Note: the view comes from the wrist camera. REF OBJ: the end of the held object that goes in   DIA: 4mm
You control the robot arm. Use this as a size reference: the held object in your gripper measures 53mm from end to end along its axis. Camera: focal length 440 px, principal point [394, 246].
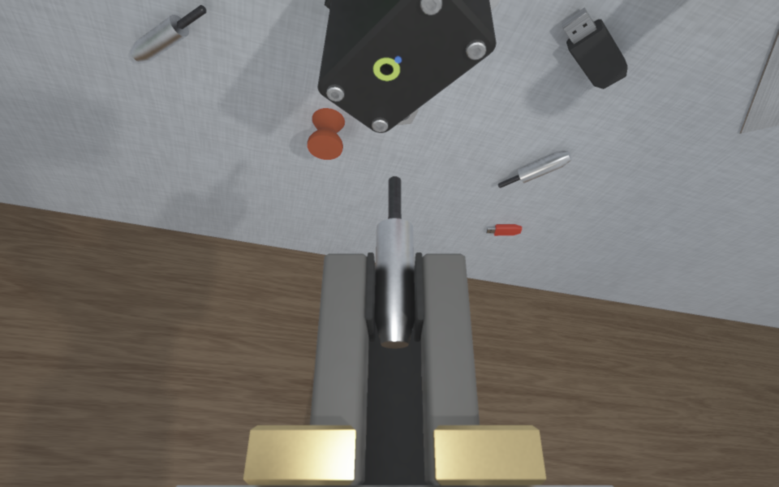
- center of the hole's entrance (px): [386, 69]
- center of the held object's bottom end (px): [394, 178]
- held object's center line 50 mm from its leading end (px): [394, 334]
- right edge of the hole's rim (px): [393, 69]
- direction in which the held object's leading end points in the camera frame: [0.00, -0.88, 0.48]
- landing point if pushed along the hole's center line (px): [396, 119]
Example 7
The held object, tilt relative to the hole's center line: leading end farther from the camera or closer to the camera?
closer
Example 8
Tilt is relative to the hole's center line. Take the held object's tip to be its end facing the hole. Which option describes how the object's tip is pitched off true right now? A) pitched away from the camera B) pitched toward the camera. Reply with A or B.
B
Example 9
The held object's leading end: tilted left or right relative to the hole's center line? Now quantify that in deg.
left, 1 deg
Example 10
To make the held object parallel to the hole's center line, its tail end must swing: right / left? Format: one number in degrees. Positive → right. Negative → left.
-1
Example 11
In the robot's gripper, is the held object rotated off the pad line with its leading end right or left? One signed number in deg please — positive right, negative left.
0
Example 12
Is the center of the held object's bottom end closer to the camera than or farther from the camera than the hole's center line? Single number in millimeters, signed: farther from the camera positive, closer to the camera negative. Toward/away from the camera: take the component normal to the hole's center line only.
20
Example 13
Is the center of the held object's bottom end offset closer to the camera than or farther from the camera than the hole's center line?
farther
